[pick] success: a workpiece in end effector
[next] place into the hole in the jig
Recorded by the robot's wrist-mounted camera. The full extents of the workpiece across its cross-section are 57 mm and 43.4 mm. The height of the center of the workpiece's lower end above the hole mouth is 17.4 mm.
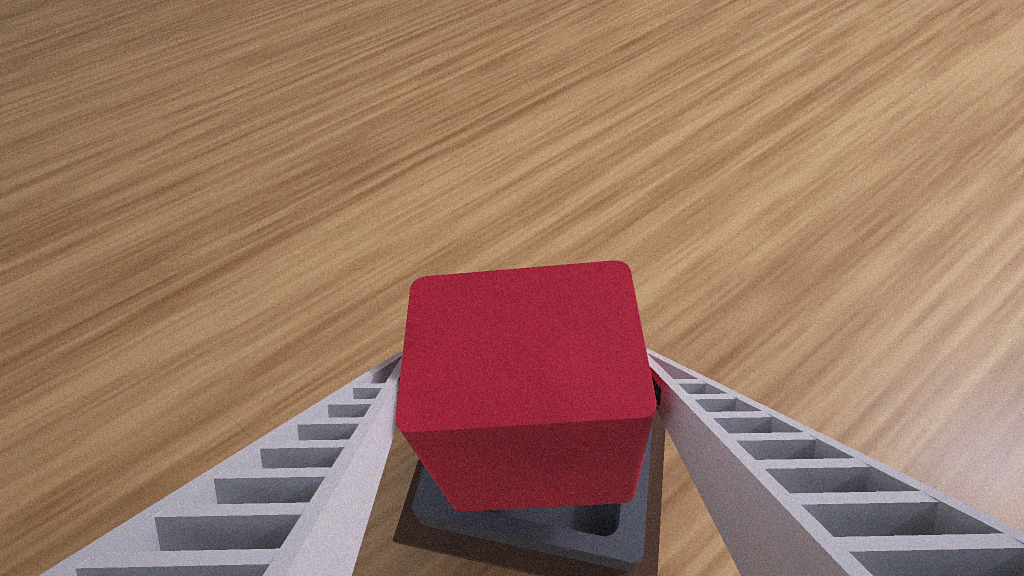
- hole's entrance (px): [538, 452]
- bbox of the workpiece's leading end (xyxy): [449, 373, 637, 512]
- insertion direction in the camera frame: [0.04, 0.60, 0.80]
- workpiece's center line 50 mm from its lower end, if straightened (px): [538, 364]
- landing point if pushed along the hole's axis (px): [538, 457]
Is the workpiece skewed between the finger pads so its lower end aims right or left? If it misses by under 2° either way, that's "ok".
right
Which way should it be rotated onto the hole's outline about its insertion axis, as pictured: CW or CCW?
CW
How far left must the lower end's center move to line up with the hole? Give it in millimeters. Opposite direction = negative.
0.0
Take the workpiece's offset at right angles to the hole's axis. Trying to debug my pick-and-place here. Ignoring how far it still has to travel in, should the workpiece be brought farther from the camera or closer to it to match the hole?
Farther
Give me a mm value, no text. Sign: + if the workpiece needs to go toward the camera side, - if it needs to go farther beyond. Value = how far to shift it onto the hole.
-1.8
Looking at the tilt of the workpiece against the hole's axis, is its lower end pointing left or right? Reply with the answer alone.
right
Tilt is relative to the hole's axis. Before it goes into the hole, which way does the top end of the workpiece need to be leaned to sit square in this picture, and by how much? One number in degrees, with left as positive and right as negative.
-4°
